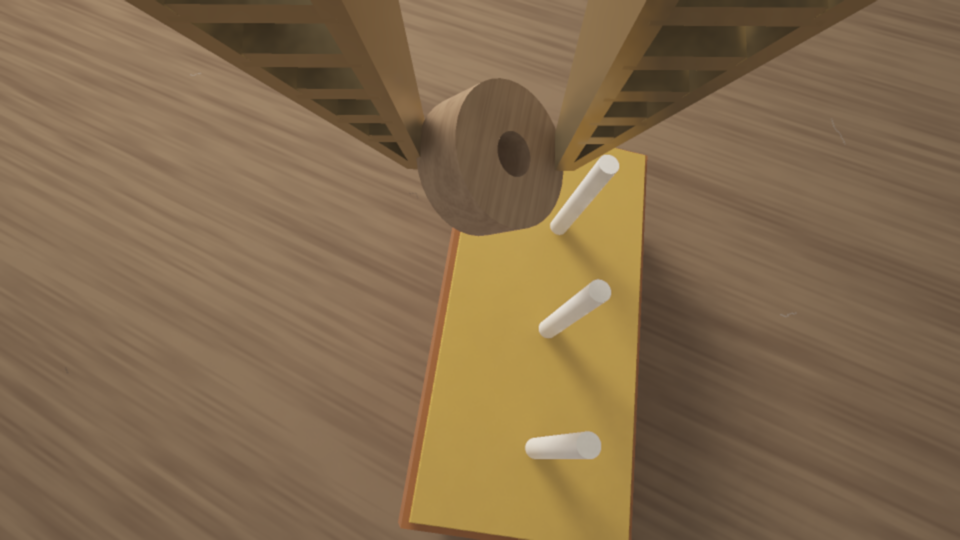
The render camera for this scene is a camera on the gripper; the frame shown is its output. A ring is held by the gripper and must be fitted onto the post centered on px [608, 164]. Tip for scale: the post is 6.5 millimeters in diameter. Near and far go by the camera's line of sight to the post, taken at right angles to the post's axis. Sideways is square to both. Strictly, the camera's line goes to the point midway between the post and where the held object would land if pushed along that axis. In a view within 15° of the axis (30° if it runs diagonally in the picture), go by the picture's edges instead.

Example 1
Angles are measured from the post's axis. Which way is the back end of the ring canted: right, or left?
It's canted right.
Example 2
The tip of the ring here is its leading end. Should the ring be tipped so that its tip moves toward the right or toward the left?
Its tip should move toward the right.
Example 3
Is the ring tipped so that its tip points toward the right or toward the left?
Its tip points toward the left.
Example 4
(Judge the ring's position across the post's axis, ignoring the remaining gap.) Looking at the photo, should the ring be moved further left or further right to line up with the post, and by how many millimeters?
Further right, 31 mm
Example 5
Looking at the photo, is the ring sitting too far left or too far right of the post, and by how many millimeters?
Too far left, 31 mm
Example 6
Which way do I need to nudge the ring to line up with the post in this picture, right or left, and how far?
Right, 31 mm
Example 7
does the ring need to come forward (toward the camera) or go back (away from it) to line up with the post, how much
back, 36 mm
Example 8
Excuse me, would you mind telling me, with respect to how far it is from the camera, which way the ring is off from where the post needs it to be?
Too near the camera
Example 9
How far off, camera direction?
36 mm too close to the camera.
